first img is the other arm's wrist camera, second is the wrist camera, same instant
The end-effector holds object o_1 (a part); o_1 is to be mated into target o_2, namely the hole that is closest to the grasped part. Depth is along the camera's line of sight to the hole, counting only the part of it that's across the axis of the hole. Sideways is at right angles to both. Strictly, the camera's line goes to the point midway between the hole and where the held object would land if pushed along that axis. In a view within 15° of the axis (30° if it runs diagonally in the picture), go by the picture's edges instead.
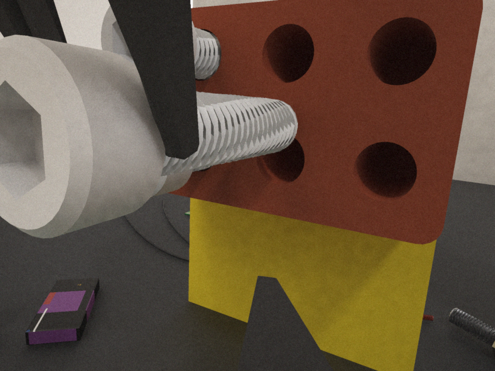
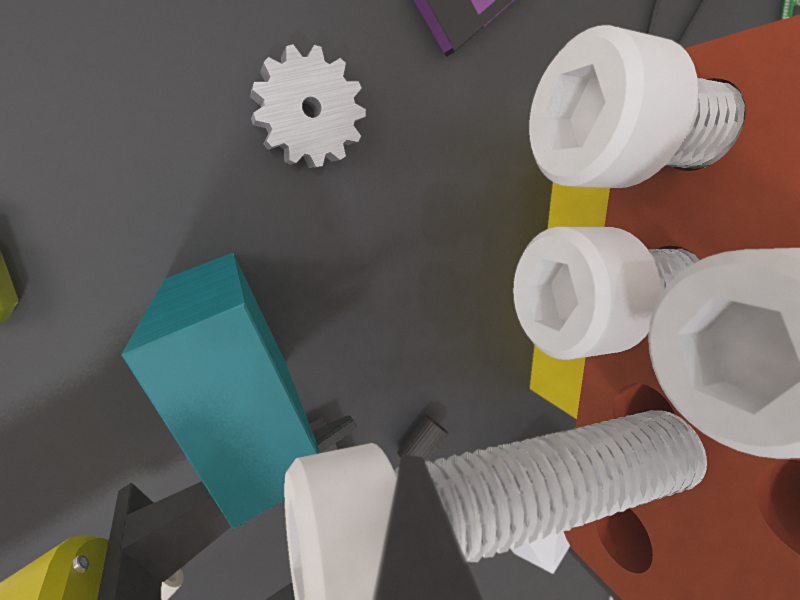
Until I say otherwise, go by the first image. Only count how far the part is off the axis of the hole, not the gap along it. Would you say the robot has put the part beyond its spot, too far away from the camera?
No

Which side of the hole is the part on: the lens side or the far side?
the lens side

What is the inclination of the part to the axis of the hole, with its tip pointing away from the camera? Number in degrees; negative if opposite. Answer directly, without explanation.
0

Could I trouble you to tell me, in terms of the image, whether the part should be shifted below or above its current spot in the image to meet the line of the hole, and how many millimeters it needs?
Below, 13 mm

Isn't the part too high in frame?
Yes

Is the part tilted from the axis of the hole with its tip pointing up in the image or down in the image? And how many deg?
0°

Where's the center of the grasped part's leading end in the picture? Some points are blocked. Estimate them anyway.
(274, 125)

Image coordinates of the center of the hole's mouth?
(279, 158)

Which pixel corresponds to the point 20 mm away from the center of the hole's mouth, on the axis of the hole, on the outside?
(256, 164)

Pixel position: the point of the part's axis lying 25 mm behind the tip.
(241, 127)

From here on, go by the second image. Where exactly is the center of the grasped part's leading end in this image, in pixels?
(669, 448)

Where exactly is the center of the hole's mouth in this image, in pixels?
(643, 419)

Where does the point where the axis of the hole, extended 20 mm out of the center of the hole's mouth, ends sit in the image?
(590, 432)

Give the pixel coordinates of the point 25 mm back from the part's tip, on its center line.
(596, 468)

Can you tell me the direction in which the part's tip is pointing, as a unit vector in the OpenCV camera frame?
[0.93, -0.06, 0.37]

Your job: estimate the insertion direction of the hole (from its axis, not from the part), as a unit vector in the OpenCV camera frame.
[0.93, -0.06, 0.37]

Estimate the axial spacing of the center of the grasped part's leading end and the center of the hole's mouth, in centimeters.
0.7

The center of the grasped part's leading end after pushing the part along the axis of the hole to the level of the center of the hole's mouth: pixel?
(687, 443)

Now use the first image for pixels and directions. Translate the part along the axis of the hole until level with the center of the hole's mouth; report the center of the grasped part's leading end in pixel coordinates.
(281, 125)
